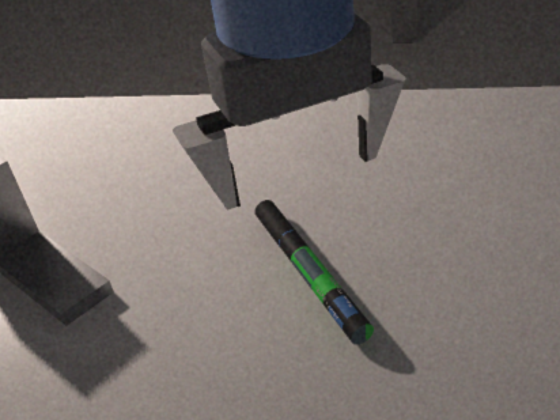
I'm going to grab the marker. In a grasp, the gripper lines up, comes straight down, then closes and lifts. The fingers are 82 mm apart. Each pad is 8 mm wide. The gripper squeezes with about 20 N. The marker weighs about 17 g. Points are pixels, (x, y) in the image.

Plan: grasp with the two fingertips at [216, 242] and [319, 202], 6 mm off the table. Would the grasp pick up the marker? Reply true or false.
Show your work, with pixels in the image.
Way in: clear.
The fingers overlap it by 10 mm from their tips.
Width at the pads: 15 mm
Once gripped, the pads press on it head-on.
Weight: about 17 g
Center of mass: [308, 265], 57 mm horizontally from the middle of where it's gripped
The pads can hold that.
Answer: true
